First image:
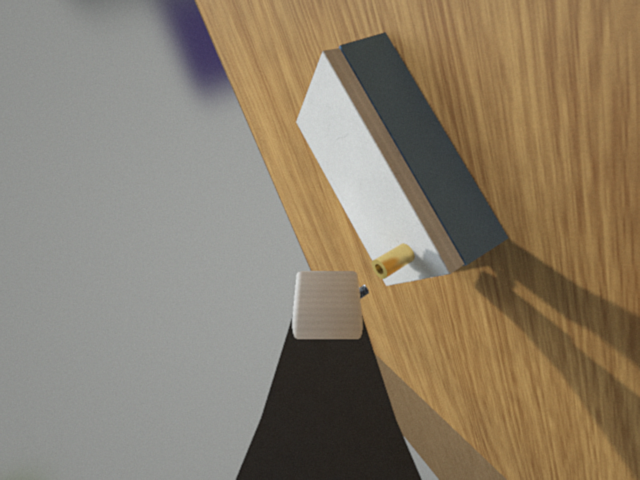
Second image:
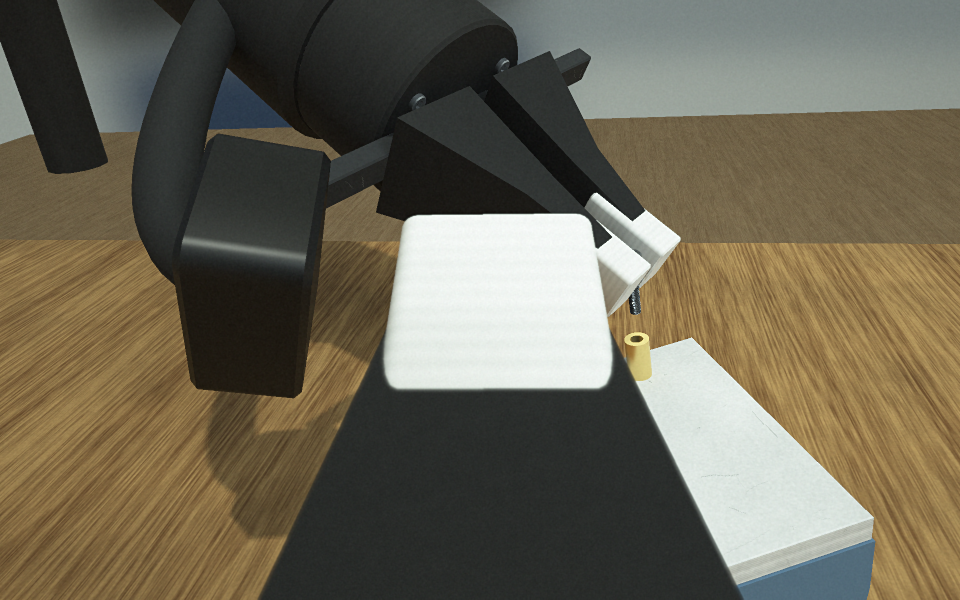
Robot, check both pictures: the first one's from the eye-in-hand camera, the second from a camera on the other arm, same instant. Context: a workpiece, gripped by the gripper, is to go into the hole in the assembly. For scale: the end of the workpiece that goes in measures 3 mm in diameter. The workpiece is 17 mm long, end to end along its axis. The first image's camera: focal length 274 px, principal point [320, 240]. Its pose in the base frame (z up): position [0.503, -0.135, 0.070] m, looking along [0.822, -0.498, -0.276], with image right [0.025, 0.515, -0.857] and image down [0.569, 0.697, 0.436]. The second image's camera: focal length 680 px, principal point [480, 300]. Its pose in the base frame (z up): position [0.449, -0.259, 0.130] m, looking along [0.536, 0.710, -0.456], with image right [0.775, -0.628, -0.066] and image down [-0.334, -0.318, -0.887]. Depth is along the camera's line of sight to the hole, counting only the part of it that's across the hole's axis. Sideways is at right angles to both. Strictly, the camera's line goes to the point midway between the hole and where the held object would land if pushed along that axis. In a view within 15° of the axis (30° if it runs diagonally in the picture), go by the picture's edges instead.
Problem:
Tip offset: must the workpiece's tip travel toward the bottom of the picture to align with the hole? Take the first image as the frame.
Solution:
No

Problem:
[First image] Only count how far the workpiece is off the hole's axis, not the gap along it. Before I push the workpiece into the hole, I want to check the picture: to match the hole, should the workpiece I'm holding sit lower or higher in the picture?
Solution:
higher

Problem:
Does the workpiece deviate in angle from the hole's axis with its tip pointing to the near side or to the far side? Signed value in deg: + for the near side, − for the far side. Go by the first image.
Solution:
0

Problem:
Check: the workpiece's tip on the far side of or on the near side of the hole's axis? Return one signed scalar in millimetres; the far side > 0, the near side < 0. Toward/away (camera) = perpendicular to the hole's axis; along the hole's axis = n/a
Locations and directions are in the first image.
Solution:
2

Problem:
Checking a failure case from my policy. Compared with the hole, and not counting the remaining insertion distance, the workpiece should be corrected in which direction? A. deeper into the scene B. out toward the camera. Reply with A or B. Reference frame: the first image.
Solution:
B

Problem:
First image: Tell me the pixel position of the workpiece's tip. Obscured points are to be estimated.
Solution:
[366, 289]

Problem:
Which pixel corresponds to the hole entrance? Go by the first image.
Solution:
[379, 269]

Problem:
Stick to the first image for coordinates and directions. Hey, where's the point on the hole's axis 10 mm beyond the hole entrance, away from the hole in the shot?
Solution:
[352, 285]

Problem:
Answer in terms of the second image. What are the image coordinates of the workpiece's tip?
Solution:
[635, 312]

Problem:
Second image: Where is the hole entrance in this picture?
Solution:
[636, 339]

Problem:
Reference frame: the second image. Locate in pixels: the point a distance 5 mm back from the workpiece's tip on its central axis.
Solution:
[634, 296]

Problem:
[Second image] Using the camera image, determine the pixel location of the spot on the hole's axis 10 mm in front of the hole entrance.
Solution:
[633, 306]

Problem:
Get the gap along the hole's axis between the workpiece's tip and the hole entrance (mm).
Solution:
6

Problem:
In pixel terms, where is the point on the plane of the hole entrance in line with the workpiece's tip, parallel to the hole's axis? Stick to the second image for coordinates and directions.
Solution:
[637, 331]

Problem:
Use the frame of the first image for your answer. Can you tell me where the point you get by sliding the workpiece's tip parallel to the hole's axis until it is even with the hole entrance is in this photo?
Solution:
[381, 279]

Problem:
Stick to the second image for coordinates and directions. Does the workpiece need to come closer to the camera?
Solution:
Yes.

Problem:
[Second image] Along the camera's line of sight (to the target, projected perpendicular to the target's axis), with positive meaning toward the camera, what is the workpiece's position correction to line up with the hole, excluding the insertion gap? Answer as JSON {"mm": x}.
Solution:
{"mm": 4}
